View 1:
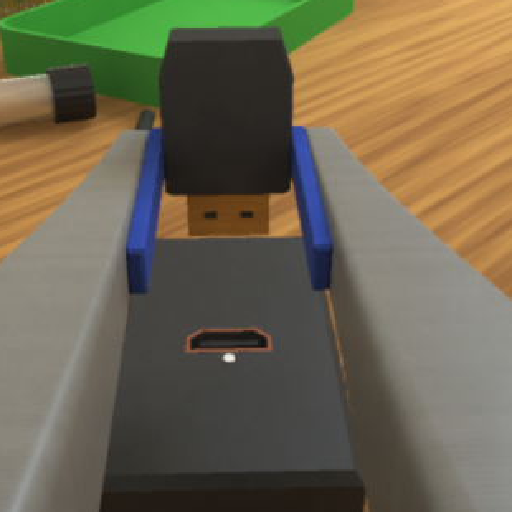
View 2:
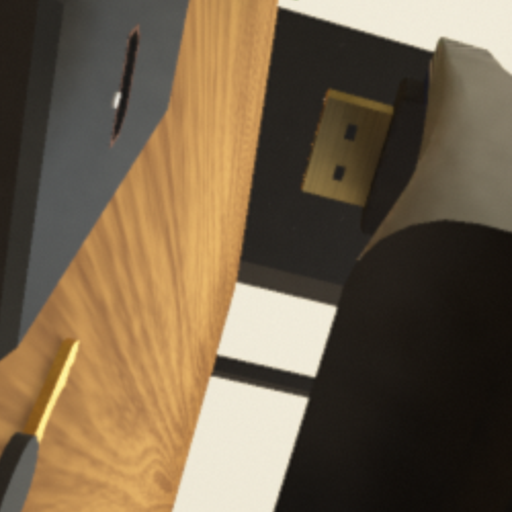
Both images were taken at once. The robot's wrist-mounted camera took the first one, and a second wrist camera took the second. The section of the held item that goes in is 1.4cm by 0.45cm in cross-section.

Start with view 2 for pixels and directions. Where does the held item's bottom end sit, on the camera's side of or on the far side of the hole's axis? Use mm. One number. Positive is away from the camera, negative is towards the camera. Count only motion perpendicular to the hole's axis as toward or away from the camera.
0.2
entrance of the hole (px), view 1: (228, 340)
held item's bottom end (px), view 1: (228, 229)
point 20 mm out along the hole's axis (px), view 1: (227, 252)
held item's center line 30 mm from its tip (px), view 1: (225, 67)
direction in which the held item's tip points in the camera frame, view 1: [0.01, 0.89, 0.45]
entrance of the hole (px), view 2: (126, 83)
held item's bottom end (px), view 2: (314, 137)
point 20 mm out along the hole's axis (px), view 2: (279, 125)
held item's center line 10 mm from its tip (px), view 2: (387, 156)
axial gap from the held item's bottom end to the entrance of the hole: 24.8 mm
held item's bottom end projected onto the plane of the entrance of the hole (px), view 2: (125, 85)
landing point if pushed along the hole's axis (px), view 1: (230, 339)
